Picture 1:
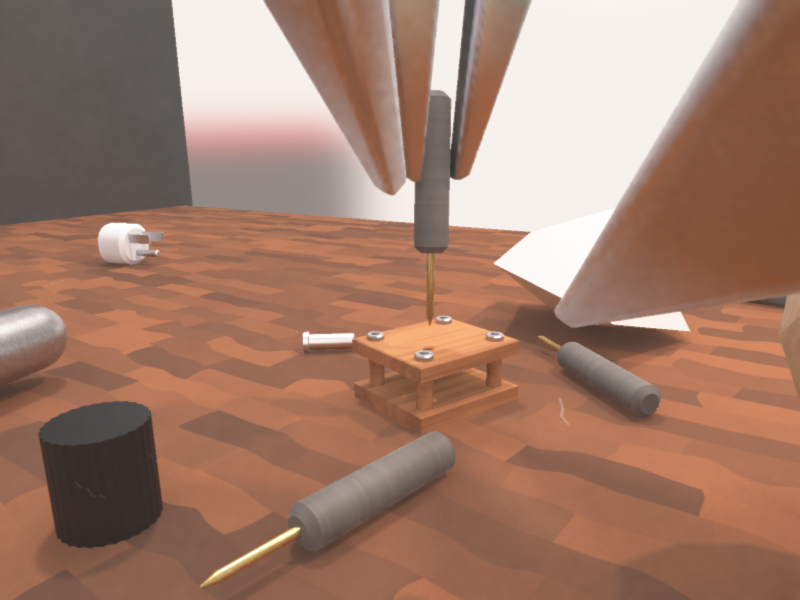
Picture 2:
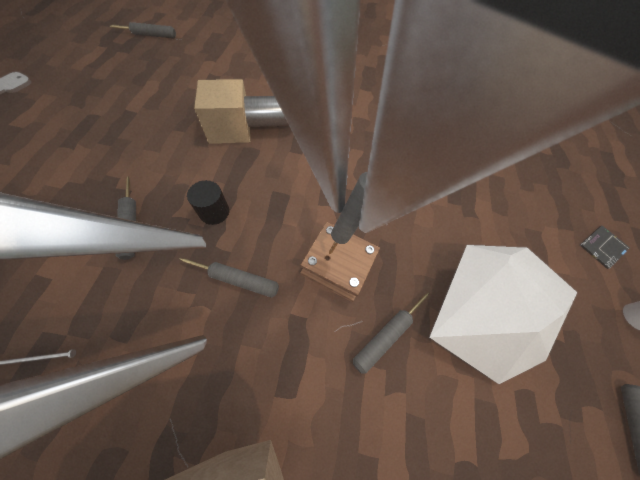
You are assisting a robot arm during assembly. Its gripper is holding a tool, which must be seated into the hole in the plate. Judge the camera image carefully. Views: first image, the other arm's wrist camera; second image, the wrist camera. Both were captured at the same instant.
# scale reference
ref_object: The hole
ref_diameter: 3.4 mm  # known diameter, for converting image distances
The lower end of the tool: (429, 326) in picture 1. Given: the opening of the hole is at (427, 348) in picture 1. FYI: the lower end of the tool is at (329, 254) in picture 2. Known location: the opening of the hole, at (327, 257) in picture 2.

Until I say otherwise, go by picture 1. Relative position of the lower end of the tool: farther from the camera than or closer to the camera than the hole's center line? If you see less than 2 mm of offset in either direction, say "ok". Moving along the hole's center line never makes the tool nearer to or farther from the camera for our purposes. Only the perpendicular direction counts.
ok

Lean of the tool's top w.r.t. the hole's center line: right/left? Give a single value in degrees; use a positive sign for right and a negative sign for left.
1

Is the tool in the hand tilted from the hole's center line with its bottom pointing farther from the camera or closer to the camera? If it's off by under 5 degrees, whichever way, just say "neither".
Closer

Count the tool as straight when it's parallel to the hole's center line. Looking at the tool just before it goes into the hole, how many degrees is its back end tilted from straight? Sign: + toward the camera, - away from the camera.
-9°

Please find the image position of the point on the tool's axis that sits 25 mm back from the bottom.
(431, 243)

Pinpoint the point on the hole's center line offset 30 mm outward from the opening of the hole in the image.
(426, 251)

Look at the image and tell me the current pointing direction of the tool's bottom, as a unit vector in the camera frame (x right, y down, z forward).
[-0.01, 0.99, 0.10]

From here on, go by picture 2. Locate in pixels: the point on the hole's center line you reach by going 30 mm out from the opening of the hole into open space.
(332, 236)

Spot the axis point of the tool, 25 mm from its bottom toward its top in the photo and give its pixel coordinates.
(341, 234)

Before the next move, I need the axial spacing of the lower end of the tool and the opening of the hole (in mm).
6.9

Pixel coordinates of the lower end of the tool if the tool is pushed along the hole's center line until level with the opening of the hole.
(328, 258)

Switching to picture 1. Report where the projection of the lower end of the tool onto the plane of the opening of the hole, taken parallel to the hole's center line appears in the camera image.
(430, 347)

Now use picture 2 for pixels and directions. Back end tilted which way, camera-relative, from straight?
Away from the camera.

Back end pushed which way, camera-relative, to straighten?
Toward the camera.
